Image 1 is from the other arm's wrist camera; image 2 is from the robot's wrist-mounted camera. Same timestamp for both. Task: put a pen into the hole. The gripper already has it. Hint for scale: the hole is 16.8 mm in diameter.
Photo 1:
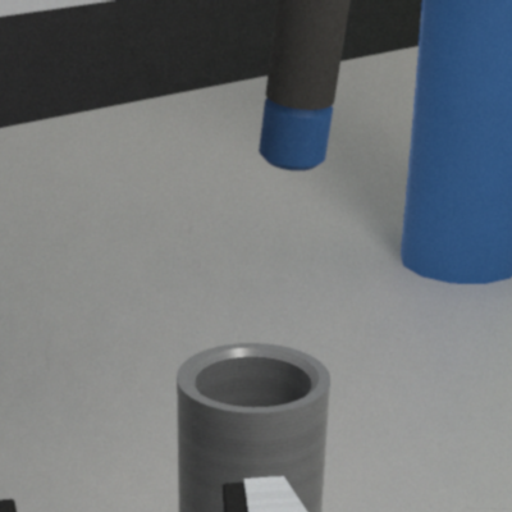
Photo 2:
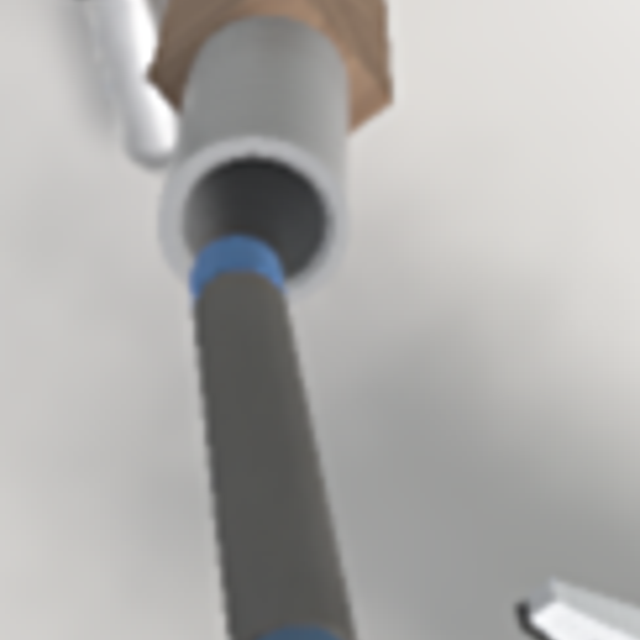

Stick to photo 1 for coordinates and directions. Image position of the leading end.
(291, 160)
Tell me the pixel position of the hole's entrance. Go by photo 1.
(253, 376)
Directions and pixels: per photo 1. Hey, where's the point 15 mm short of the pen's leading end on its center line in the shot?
(306, 47)
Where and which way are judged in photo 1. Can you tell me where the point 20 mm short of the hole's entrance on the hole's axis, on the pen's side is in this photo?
(256, 243)
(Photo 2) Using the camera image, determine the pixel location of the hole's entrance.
(253, 226)
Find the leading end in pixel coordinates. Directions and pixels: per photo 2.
(234, 274)
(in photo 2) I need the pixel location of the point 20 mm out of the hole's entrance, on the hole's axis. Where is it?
(244, 302)
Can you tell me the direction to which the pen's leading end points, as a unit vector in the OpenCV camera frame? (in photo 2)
[-0.15, -0.64, 0.75]
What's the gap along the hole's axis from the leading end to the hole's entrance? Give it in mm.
29.3 mm
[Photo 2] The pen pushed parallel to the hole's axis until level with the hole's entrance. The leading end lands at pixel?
(248, 165)
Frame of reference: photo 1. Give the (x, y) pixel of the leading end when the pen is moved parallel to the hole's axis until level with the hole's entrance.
(283, 357)
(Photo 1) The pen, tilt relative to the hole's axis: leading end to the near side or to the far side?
Far side
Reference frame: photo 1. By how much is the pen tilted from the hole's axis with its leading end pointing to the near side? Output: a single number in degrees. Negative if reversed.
-4
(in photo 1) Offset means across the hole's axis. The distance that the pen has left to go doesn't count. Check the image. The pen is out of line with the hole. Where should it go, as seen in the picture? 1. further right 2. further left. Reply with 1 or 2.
2
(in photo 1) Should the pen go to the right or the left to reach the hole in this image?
The left
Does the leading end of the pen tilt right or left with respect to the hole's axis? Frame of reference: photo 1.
Left
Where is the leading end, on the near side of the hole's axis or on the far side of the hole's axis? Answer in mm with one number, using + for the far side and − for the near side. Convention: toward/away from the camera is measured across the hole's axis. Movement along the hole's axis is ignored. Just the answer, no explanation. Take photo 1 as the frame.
6.3
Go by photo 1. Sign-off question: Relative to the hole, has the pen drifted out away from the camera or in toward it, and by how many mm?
Out away from the camera, 6.3 mm
